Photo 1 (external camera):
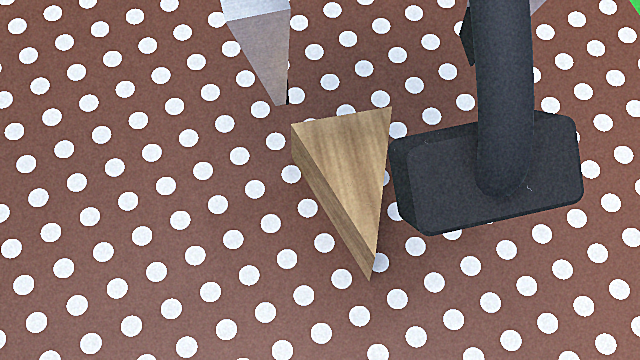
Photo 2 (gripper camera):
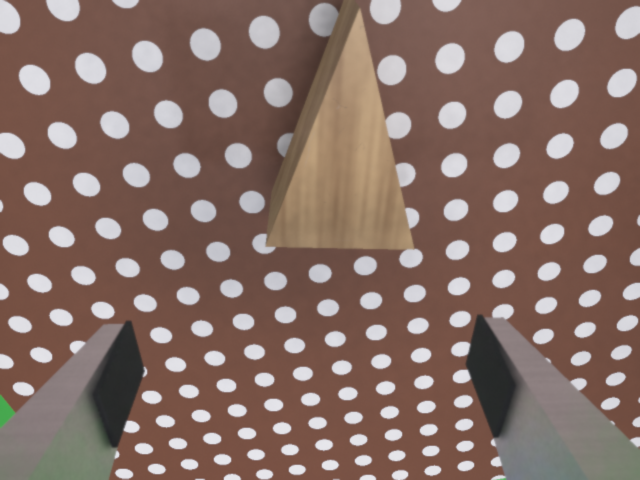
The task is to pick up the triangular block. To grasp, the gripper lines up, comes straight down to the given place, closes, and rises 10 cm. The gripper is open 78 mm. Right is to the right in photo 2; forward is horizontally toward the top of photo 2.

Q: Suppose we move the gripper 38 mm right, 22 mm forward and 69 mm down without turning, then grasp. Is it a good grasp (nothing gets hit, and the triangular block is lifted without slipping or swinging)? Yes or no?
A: No

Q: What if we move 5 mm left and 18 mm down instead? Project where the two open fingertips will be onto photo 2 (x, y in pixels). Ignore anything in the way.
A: (141, 296) and (433, 291)

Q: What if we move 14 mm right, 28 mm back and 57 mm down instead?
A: (237, 288) and (449, 284)

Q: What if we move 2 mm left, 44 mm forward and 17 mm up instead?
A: (40, 219) and (536, 213)
